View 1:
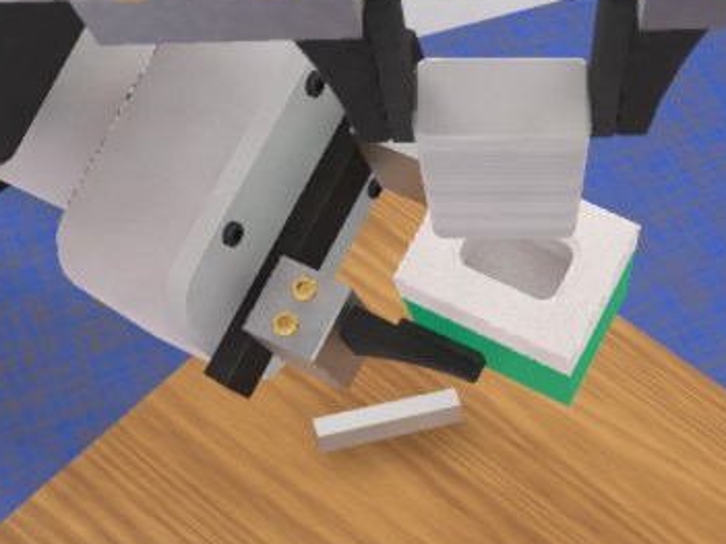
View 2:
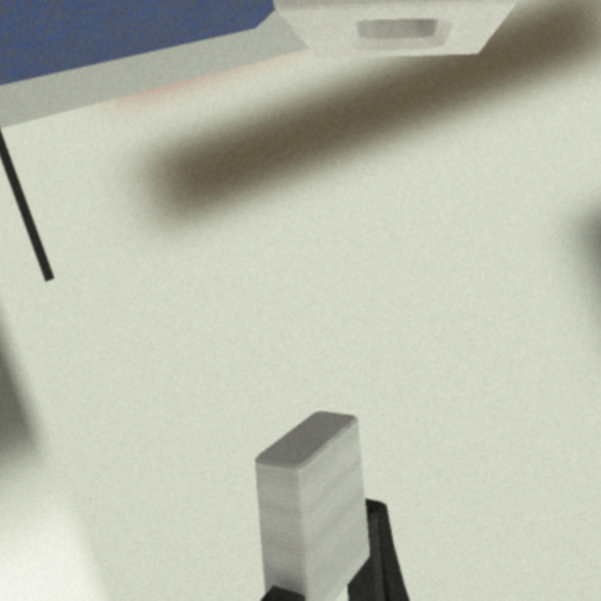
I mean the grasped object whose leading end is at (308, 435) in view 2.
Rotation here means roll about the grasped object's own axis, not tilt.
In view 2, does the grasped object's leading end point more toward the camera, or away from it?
toward
